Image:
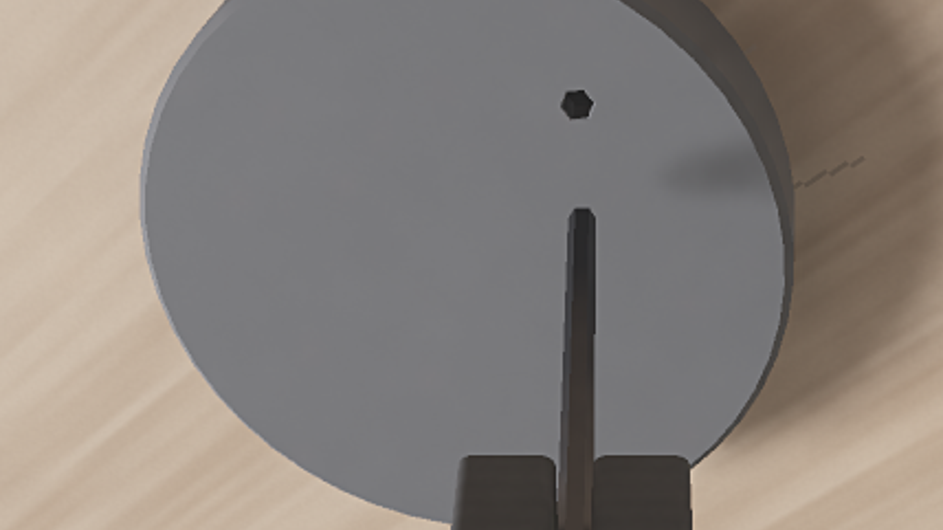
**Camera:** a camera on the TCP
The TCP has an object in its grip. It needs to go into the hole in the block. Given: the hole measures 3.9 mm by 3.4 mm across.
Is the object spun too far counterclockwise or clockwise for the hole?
Clockwise
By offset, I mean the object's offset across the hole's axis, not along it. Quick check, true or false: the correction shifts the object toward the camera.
True
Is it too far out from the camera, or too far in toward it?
Too far out from the camera, 10 mm.
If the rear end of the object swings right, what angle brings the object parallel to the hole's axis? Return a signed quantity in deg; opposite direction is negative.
-6.3
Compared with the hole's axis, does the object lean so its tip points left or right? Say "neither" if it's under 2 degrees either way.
Left
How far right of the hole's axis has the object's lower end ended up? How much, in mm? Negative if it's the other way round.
4
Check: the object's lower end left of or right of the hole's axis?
Right
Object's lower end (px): [582, 217]
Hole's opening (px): [577, 105]
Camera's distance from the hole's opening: 19.3 cm
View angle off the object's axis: 28.3 degrees
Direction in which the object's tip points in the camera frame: [-0.01, -0.65, 0.76]
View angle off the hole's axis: 24.1 degrees
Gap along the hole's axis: 7 mm
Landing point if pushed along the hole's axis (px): [588, 191]
